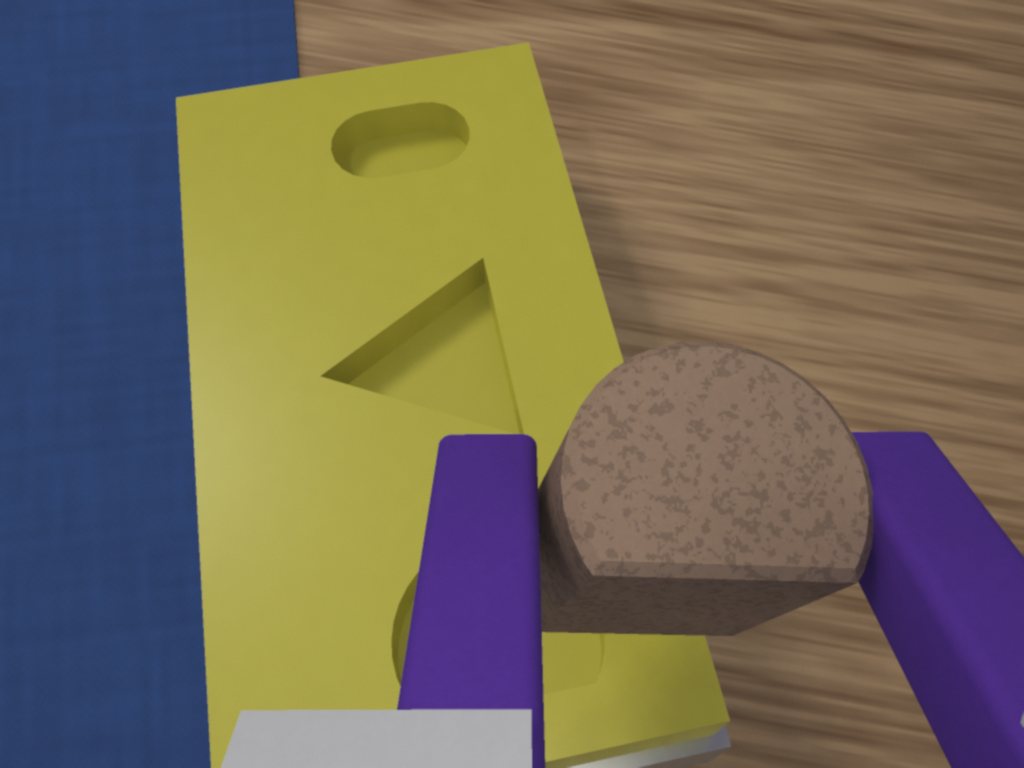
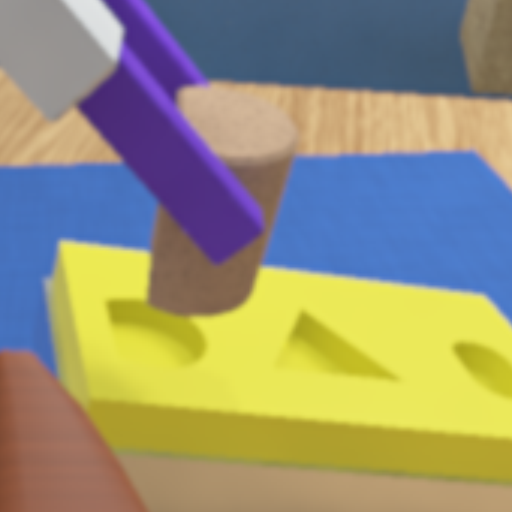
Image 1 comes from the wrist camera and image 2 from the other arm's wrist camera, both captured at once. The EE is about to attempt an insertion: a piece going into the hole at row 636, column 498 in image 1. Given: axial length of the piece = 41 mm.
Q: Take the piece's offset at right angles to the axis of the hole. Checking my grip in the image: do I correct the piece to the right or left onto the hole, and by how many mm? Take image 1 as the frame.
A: Left, 19 mm
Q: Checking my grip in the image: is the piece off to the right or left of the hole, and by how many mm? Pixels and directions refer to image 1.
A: Right, 19 mm
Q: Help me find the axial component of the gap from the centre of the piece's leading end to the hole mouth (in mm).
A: 29
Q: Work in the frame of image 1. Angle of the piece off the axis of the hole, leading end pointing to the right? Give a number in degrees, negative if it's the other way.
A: -8
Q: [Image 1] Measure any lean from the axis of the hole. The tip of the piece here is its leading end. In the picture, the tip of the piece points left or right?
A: left
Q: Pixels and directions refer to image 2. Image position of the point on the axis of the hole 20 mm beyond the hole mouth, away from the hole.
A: [165, 269]
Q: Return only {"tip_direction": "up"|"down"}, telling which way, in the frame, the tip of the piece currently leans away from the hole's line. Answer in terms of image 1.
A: {"tip_direction": "up"}
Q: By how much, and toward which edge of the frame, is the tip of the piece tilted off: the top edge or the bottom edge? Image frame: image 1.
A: 5° toward the top edge
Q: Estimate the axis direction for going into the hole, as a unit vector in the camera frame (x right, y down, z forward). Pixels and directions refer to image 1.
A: [0.01, 0.47, 0.88]
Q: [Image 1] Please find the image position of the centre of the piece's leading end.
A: [630, 566]
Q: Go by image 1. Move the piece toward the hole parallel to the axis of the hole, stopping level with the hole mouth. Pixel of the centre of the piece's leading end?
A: [614, 618]
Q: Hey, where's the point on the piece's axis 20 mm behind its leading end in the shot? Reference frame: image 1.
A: [668, 532]
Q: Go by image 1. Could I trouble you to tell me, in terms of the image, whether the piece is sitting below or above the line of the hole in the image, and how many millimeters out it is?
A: Above, 3 mm
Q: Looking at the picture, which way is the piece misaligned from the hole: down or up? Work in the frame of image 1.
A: Up
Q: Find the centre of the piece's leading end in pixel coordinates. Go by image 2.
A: [186, 278]
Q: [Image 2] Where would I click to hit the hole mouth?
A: [146, 331]
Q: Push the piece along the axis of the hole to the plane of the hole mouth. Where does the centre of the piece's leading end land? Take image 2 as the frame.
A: [155, 372]
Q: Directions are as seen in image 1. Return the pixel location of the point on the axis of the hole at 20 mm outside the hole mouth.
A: [494, 604]
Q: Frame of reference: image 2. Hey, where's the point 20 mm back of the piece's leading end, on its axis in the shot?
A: [202, 206]
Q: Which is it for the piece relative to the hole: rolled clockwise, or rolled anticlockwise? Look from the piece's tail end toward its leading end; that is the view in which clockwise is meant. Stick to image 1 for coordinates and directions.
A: clockwise
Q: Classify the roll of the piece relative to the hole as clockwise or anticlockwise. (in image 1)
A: clockwise
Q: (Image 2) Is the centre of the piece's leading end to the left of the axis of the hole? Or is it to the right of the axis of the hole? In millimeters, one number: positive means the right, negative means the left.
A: +6
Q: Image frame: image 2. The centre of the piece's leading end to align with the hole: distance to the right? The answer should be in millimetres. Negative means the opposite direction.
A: -6
